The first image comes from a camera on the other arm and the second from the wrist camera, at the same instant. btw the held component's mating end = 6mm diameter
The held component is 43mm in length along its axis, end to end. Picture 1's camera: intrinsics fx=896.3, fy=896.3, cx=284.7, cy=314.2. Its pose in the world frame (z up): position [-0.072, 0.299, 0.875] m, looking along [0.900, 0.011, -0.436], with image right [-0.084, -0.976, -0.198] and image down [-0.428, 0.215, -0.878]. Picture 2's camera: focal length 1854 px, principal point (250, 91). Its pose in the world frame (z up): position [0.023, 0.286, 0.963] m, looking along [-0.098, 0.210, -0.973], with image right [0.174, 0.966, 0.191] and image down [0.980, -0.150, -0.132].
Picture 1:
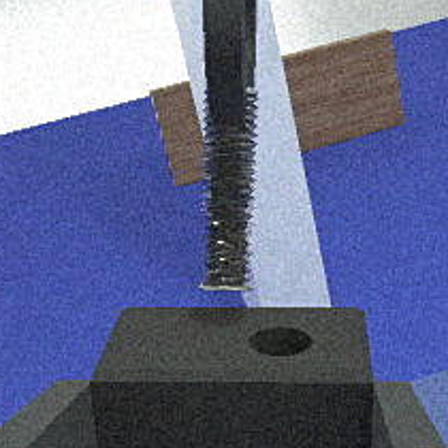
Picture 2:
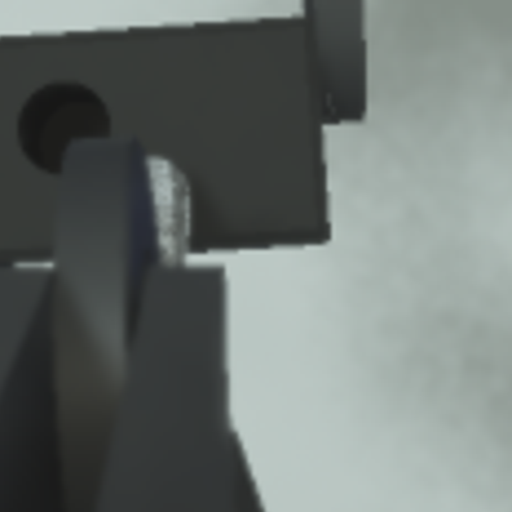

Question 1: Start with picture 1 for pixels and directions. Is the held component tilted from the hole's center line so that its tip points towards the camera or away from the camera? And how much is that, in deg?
Towards, 22°
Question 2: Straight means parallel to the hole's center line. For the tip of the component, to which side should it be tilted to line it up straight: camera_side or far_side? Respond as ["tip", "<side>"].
["tip", "far_side"]
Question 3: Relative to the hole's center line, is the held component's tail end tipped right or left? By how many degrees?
Right, 3°
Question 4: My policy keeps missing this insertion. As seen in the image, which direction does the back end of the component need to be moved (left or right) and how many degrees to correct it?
Left, 3 degrees
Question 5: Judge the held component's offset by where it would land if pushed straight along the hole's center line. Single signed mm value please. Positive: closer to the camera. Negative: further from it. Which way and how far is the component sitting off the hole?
-5.7
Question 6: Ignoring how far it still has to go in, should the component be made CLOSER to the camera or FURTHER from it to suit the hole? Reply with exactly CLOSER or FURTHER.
CLOSER
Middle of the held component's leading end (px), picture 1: (226, 290)
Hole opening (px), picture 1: (280, 341)
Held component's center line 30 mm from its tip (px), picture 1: (233, 5)
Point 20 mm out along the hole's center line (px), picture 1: (278, 152)
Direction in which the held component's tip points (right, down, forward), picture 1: [-0.03, 1.00, 0.06]
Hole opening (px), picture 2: (64, 128)
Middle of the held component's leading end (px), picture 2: (148, 195)
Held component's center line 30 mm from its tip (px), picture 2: (120, 384)
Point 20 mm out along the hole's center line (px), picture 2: (32, 101)
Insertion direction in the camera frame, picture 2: [0.00, 0.10, 0.99]
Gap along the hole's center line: 3.4 mm
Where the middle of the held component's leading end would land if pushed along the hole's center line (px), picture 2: (151, 197)
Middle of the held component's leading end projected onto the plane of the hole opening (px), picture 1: (227, 318)
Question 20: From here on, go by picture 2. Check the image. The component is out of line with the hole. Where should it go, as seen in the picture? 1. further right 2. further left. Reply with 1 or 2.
2
